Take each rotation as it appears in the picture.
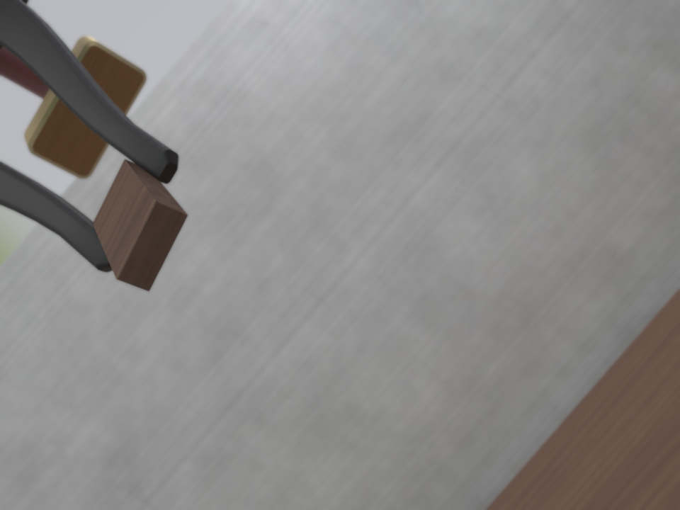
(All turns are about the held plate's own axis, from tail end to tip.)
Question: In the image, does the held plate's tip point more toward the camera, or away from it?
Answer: toward
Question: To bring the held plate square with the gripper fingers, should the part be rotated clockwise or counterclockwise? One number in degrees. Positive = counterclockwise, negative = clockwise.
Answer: -4.1
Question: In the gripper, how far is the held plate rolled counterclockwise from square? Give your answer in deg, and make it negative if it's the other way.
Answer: 4.1
